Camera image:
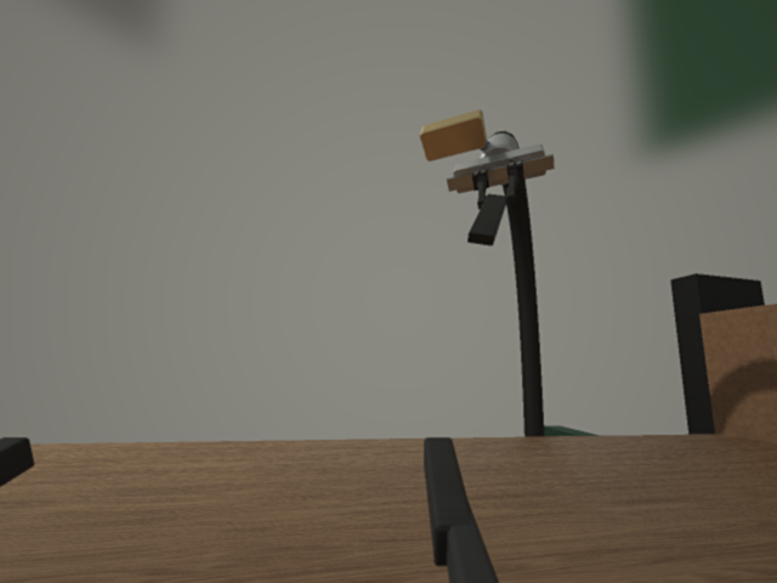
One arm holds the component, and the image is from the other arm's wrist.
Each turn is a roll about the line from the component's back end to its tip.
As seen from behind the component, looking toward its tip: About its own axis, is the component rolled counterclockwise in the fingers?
yes
